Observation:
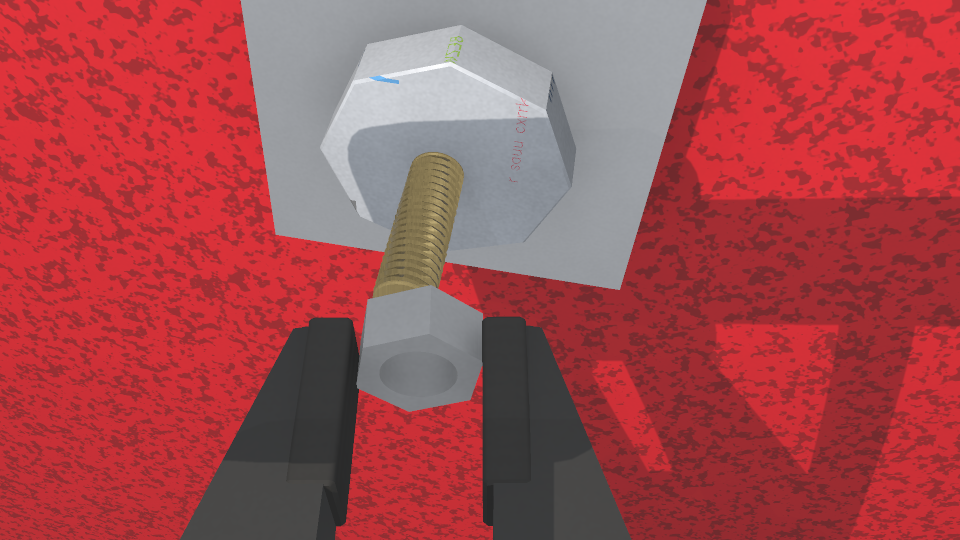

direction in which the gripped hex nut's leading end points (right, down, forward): [0.00, -0.75, 0.67]
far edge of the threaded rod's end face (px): (398, 321)
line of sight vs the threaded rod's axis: 53°
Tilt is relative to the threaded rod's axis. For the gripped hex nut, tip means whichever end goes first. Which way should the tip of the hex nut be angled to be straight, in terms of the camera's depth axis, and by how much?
Toward the camera, 2°
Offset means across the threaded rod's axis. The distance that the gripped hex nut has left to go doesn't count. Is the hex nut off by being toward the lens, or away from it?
Toward the lens, 8.6 mm.
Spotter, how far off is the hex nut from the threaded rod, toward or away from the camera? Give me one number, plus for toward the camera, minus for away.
+8.6 mm
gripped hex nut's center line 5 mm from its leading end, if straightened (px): (414, 353)
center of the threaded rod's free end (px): (402, 303)
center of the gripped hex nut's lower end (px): (421, 325)
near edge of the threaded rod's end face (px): (407, 284)
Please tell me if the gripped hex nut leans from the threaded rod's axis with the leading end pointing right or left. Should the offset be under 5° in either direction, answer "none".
left
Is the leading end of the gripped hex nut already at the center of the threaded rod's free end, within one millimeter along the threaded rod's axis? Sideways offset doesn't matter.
no
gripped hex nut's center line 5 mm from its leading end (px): (419, 354)
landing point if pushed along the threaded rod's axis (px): (433, 274)
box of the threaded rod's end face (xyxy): [372, 283, 432, 322]
